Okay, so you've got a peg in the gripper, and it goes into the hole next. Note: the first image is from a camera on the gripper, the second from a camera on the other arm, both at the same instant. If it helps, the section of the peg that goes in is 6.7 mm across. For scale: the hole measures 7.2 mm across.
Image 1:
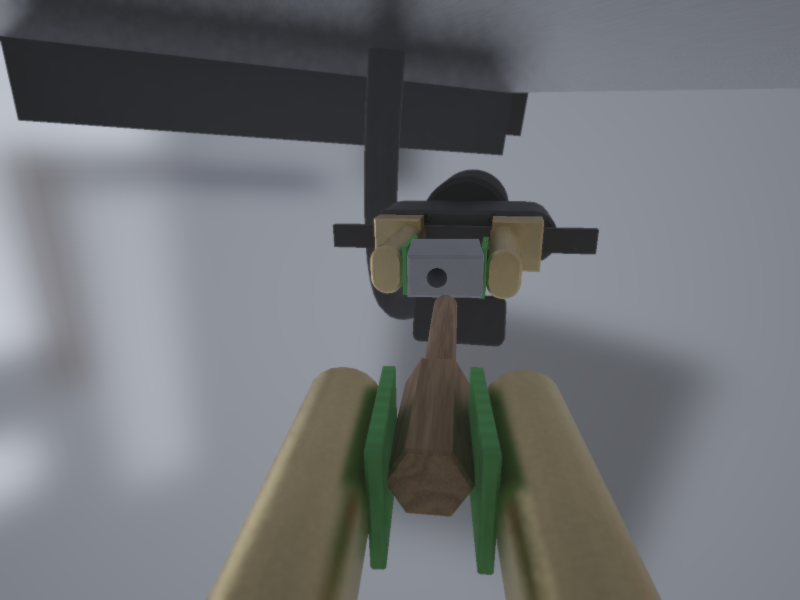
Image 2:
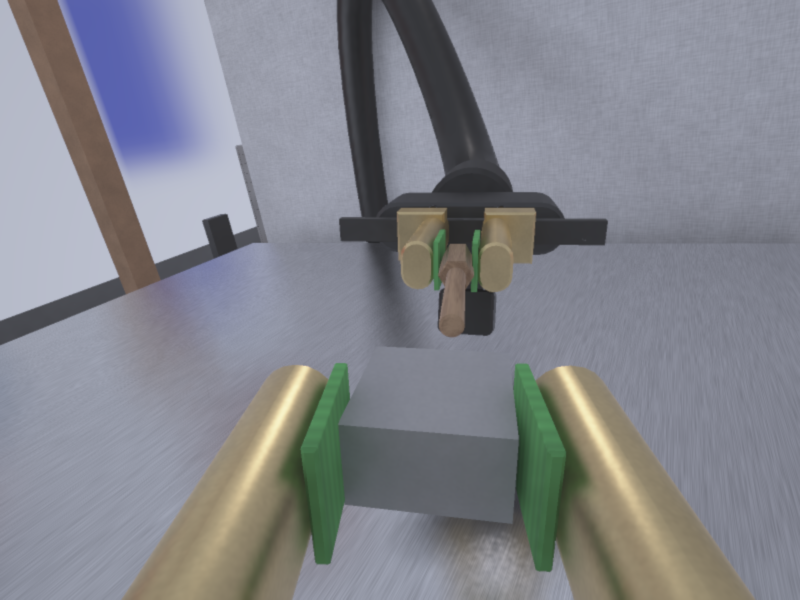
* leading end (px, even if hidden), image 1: [445, 305]
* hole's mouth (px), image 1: [436, 278]
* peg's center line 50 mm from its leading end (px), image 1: [437, 393]
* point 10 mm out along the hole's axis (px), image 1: [436, 286]
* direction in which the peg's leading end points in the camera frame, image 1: [0.13, -0.32, 0.94]
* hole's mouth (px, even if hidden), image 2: [428, 378]
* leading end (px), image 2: [451, 326]
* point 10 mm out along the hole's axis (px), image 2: [433, 356]
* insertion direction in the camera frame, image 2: [-0.17, 0.35, -0.92]
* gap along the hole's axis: 27.1 mm
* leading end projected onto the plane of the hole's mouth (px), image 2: [442, 379]
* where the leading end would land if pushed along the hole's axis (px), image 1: [445, 278]
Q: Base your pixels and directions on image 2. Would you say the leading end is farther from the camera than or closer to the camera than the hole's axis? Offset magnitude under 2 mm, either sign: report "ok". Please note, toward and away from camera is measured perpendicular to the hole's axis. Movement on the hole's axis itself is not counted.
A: ok
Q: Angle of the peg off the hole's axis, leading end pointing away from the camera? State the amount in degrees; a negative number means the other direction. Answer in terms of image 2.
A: -1.0
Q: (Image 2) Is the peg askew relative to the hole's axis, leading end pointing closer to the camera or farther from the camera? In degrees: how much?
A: closer, 1.0°
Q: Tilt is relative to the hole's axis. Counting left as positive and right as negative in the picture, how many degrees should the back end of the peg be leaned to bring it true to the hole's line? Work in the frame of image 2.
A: -1.7°
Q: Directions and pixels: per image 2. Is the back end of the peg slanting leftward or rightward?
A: It slants leftward.
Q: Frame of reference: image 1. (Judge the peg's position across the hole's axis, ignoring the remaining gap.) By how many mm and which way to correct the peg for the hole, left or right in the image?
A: 3.0 mm left
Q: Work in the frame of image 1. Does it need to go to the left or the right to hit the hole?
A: left
